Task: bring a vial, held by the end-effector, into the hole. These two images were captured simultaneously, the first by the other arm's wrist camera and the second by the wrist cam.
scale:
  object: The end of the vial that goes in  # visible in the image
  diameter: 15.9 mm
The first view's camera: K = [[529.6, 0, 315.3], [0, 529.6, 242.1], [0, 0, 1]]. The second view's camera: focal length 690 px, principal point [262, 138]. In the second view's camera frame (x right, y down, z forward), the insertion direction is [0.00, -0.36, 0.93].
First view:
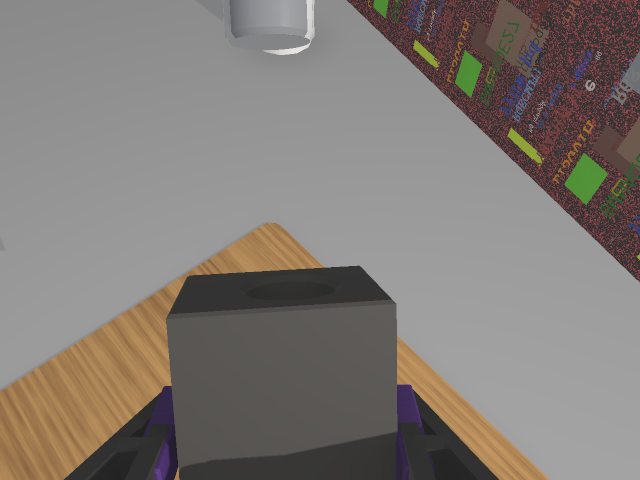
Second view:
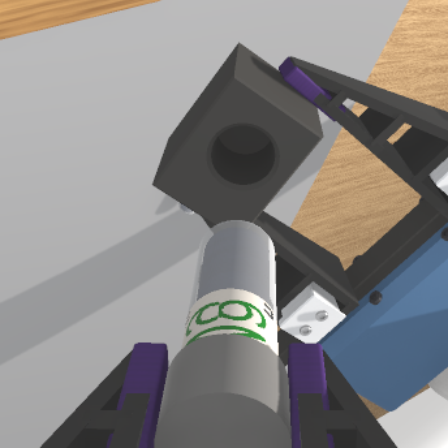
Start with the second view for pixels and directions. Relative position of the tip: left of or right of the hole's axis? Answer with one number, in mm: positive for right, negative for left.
0

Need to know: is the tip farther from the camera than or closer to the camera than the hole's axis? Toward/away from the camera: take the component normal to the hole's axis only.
Farther
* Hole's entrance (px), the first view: [290, 286]
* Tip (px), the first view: [270, 42]
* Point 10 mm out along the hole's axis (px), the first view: [288, 235]
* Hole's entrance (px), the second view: [243, 157]
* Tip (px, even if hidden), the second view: [236, 251]
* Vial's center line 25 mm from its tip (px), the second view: [231, 324]
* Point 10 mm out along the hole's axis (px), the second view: [241, 172]
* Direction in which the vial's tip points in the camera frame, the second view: [0.00, -0.36, 0.93]
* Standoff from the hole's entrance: 45 mm
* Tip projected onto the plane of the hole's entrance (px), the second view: [243, 165]
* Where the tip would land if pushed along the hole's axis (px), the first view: [281, 288]
